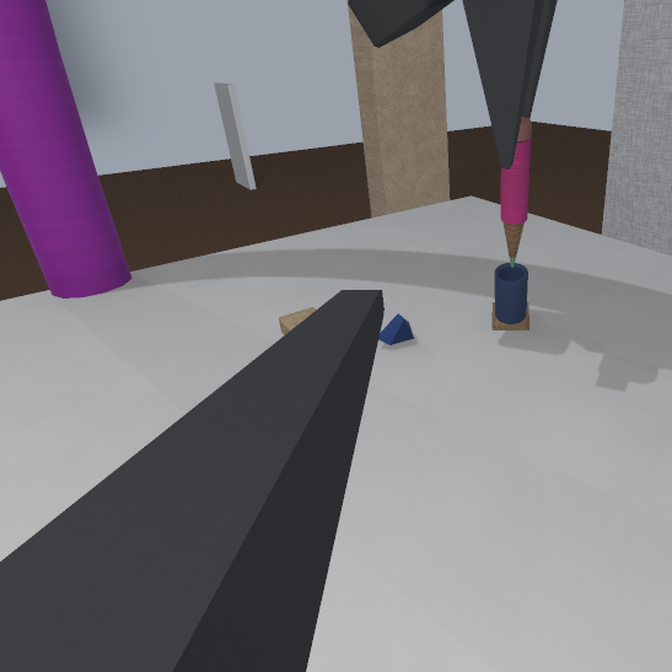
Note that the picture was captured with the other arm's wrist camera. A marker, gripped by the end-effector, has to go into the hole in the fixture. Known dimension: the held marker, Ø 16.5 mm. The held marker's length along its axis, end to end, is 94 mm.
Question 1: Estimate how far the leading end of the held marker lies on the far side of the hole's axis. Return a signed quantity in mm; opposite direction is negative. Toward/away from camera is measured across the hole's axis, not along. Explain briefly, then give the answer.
Leading end at (512, 266), hole at (511, 272)
Gap along the axis ≈ 3.9 mm
Pushed straight in, it lands at (512, 271)
Its miss has a component of 0.5 px farther from the camera
Scale that way ≈ 0.89 px/mm
Offset = 0.5 / 0.89 = 0.6 mm
Answer: +0.6
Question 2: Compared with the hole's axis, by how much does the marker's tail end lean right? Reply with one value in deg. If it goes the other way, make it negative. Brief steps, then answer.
Leading end at (512, 266)
50 mm back along its center line: (514, 196)
If it were straight, that would be at (513, 197)
The difference has a component of 0.8 px right
At about 1.69 px/mm, that's 0.8 / 1.69 = 0.5 mm
Its tail end leans asin(0.5 / 50) = 1° that way, so its leading end points left
Answer: +1
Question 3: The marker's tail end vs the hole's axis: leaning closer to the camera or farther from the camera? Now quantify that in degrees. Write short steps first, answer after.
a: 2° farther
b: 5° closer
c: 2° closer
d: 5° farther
If it were straight, the marker would be seen about 55° from end-on
It's seen about 57° from end-on
Its tail end leans 57 - 55 = 2° farther from the camera, so its leading end points closer to the camera
Answer: a
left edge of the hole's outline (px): (498, 272)
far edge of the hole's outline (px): (511, 264)
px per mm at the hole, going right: 1.5
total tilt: 2°
